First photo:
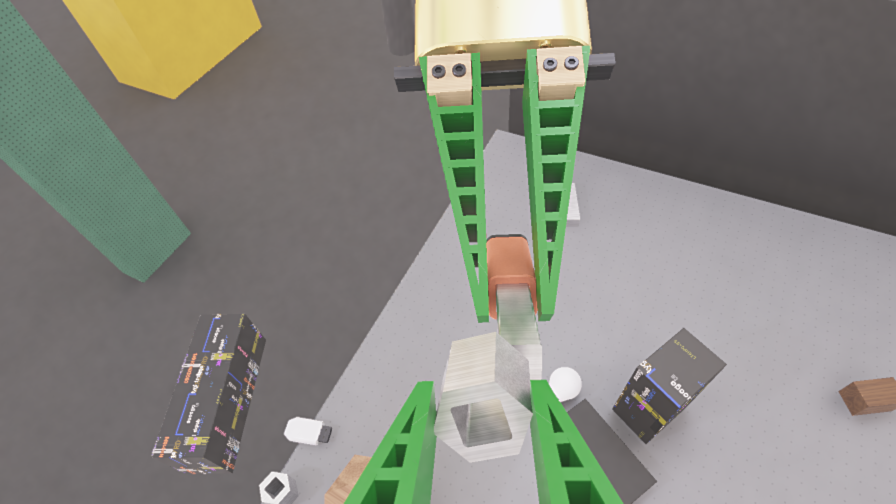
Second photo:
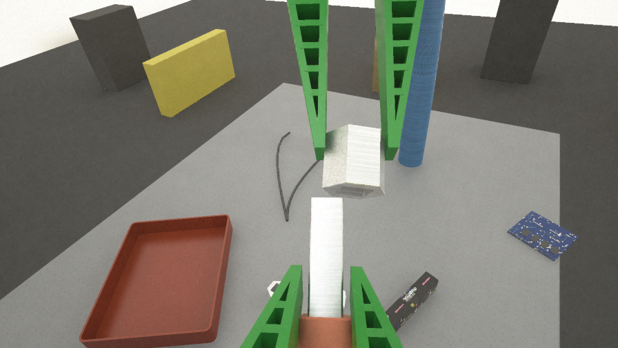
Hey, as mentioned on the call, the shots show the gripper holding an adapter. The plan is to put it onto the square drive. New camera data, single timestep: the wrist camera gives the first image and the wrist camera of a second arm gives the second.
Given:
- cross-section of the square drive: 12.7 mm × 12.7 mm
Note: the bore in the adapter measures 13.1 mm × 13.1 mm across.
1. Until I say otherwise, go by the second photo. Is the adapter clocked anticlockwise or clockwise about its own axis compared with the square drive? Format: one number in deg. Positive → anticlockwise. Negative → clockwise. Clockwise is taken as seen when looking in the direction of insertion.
14
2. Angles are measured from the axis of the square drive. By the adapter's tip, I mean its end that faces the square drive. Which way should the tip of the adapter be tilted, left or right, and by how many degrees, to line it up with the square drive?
Right, 2 degrees
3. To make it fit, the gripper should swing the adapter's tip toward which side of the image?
Right
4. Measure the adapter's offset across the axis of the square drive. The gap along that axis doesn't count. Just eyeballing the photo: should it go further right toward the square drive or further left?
It should go further left.
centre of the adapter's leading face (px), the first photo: (485, 368)
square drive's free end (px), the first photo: (520, 362)
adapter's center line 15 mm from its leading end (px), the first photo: (483, 400)
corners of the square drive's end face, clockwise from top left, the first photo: (499, 345), (541, 344), (541, 380), (500, 380)
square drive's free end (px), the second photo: (327, 201)
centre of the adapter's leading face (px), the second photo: (353, 191)
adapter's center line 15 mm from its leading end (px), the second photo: (354, 157)
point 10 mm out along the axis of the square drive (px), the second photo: (327, 178)
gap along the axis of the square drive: 3.9 mm
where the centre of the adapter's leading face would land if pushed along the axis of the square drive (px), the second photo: (353, 201)
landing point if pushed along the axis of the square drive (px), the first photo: (485, 361)
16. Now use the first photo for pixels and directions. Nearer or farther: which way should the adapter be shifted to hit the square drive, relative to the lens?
Farther
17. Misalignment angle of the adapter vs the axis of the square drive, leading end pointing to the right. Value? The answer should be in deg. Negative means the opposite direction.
2
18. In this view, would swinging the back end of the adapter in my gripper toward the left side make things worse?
Yes
